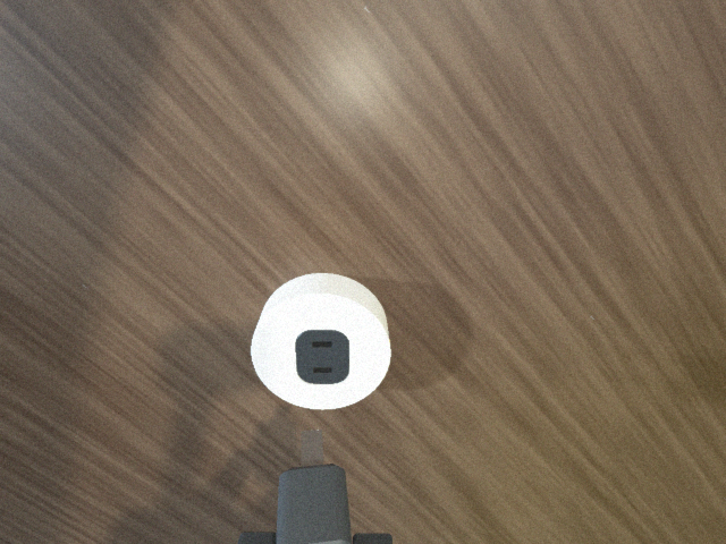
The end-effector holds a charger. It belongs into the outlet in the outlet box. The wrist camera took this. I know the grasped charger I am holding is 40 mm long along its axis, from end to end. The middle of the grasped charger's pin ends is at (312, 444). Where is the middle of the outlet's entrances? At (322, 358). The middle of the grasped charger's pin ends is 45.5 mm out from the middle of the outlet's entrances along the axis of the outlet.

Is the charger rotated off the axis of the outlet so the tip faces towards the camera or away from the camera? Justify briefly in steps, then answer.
Tip at (312, 444)
30 mm back along its center line: (315, 541)
If it were straight, that would be at (302, 536)
The difference has a component of 6.1 px away from the camera
At about 2.58 px/mm, that's 6.1 / 2.58 = 2.4 mm
Its back end leans asin(2.4 / 30) = 5° that way, so its tip points towards the camera
Answer: Towards

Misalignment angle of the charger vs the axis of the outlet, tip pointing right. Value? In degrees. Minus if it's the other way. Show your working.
Tip at (312, 444)
30 mm back along its center line: (315, 541)
If it were straight, that would be at (302, 536)
The difference has a component of 13.3 px right
At about 3.92 px/mm, that's 13.3 / 3.92 = 3.4 mm
Its back end leans asin(3.4 / 30) = 7° that way, so its tip points left
Answer: -7

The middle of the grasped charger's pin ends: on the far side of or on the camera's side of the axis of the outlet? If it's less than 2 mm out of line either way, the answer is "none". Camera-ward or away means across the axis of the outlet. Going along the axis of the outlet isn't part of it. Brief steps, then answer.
Tip at (312, 444), outlet at (322, 358)
Gap along the axis ≈ 45.5 mm
Pushed straight in, it lands at (322, 359)
Its miss has a component of 1.2 px away from the camera
Scale that way ≈ 2.02 px/mm
Offset = 1.2 / 2.02 = 0.6 mm
Answer: none

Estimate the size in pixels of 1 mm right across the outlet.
2.4

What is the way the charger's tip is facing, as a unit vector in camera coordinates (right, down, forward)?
[-0.12, -0.49, 0.86]

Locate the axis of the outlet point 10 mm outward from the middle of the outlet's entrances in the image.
(321, 373)

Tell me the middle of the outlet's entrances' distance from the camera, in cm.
18.4 cm
